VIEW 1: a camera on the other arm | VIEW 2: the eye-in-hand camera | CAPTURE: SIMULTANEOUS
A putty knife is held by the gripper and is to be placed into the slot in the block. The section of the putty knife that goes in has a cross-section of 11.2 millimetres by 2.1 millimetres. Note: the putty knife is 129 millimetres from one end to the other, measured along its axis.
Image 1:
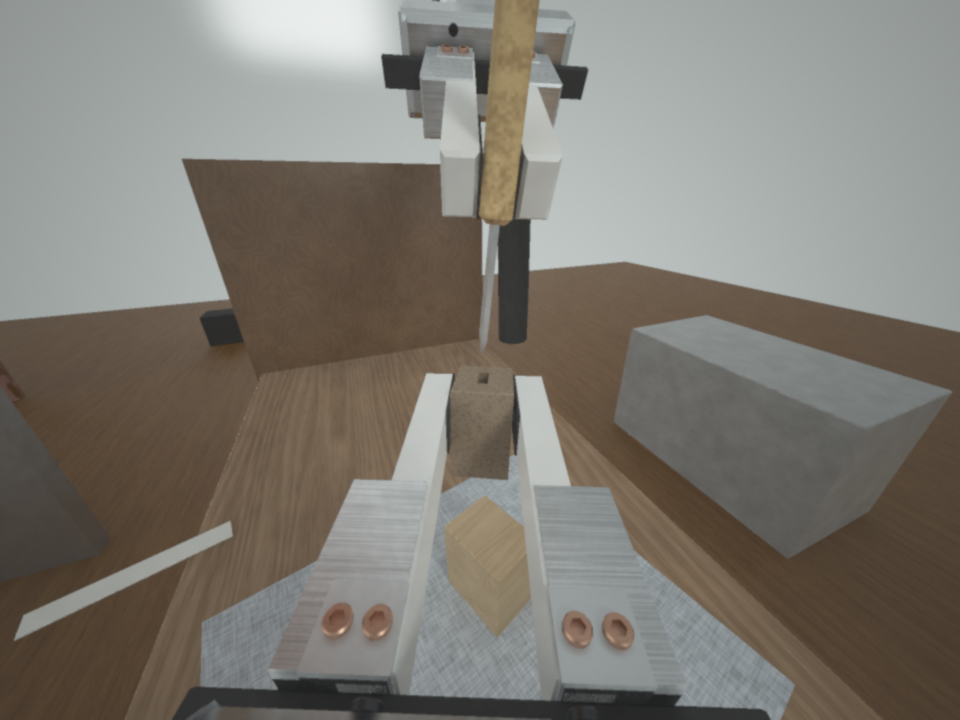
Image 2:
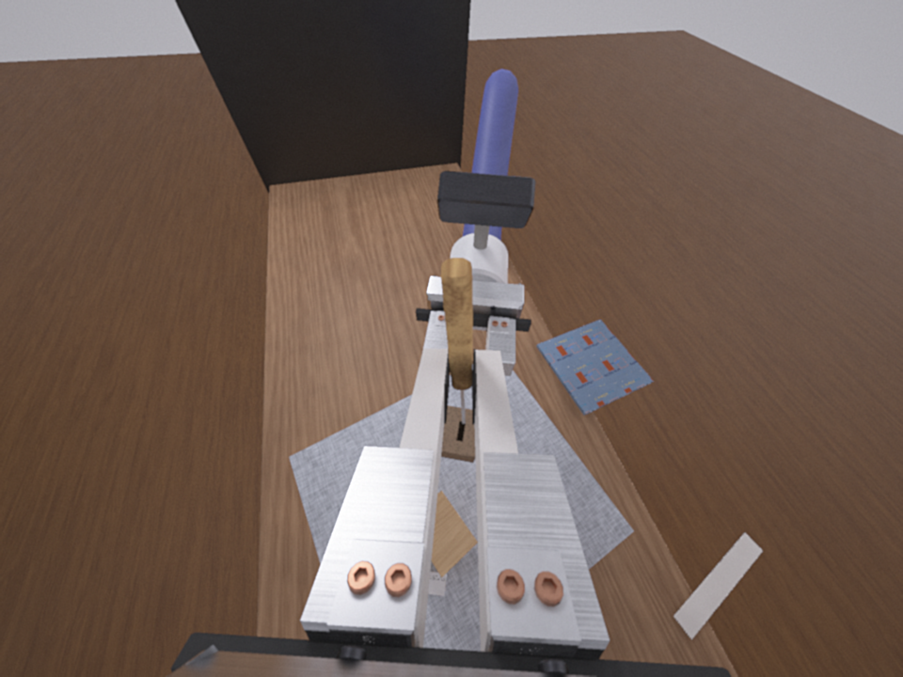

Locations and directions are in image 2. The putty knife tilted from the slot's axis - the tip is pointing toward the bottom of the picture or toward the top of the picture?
down

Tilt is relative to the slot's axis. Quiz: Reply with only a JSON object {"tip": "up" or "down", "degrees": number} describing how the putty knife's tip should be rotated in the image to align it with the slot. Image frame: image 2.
{"tip": "up", "degrees": 12.4}

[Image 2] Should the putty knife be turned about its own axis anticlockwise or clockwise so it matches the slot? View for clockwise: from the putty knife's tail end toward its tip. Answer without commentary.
clockwise

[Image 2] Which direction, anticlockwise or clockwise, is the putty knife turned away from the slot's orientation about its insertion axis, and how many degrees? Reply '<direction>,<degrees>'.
anticlockwise,10.0

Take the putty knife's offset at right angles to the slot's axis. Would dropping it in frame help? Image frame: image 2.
Yes

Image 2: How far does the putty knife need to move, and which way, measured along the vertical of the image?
4.6 mm toward the bottom

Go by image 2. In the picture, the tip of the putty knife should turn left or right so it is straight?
left

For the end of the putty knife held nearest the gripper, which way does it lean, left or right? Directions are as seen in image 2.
left

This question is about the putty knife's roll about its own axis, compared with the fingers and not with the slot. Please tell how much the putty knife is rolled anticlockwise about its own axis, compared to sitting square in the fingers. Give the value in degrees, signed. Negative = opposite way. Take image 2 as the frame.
2.2

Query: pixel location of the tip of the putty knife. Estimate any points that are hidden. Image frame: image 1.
[481, 351]

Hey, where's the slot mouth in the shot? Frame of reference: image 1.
[483, 377]

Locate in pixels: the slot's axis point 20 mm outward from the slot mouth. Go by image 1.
[484, 335]

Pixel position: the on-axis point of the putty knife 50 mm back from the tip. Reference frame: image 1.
[493, 230]

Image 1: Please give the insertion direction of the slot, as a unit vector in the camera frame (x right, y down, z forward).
[-0.03, 0.95, 0.32]

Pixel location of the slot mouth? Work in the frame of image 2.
[461, 431]

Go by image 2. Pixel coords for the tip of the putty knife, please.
[463, 420]

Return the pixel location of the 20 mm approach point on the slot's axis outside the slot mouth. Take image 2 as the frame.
[461, 425]

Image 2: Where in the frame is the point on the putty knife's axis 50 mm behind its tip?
[462, 382]

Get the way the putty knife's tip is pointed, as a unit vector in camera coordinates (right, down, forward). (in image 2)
[0.05, 0.62, 0.78]

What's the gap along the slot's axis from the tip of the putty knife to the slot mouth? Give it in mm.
14.0 mm

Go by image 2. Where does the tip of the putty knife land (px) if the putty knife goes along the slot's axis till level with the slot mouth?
[463, 424]

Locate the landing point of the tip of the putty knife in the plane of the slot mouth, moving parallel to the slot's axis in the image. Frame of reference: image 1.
[480, 381]
